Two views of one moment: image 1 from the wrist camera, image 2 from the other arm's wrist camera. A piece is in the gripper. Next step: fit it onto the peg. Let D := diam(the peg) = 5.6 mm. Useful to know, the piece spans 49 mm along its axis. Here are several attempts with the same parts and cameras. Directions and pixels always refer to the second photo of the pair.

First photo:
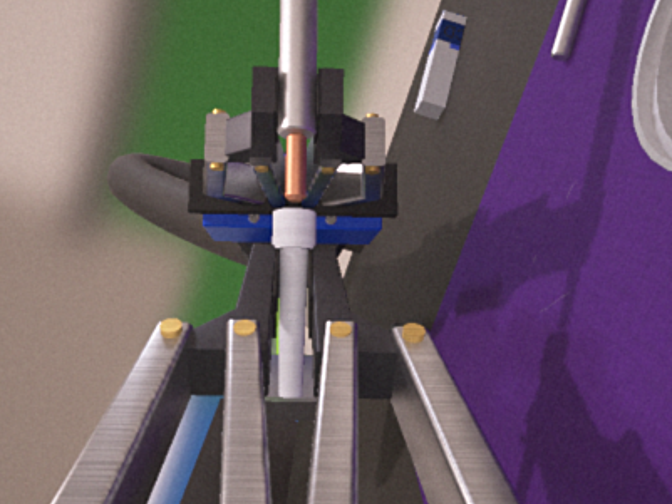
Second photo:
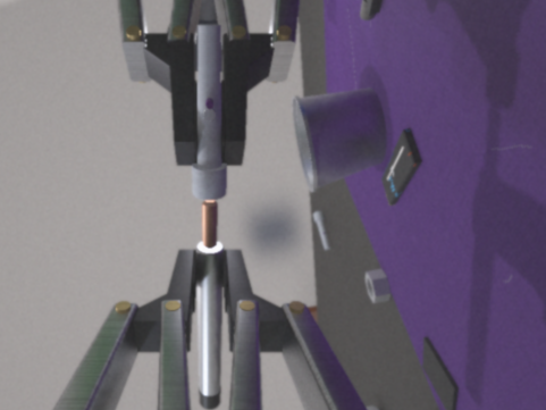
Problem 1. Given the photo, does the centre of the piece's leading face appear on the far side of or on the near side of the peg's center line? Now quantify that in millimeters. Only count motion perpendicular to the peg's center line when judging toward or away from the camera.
1.1 mm to the near side
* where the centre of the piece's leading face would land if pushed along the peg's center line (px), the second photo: (209, 201)

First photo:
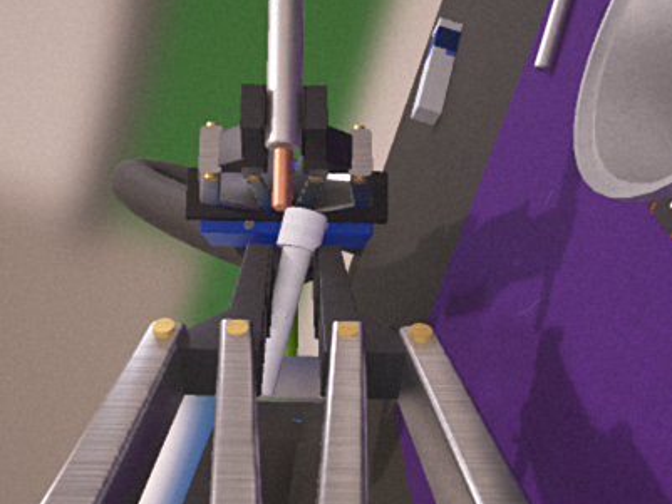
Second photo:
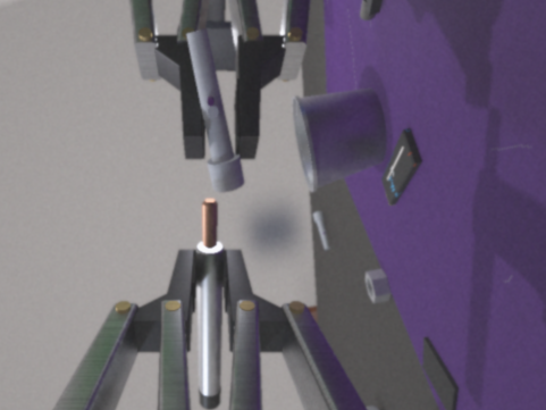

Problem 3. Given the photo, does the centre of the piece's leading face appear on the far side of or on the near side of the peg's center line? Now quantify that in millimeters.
7.5 mm to the far side
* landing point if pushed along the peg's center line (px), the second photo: (228, 192)

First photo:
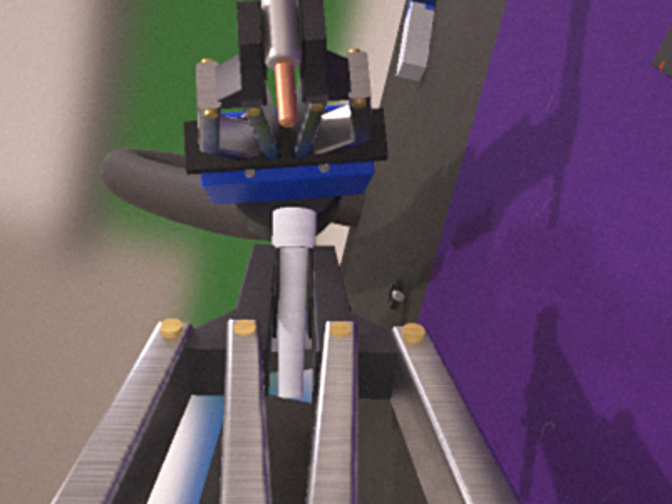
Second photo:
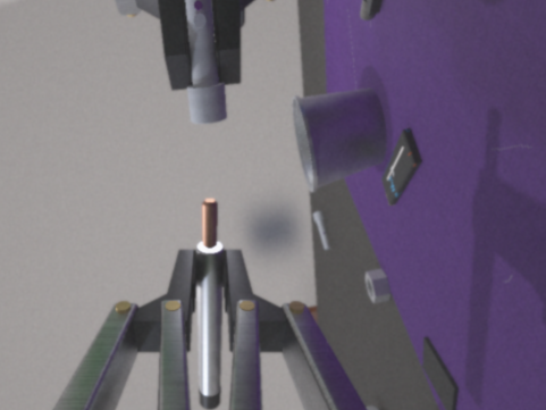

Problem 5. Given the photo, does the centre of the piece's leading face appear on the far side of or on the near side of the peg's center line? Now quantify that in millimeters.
3.6 mm to the far side
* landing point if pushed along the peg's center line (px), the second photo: (209, 196)
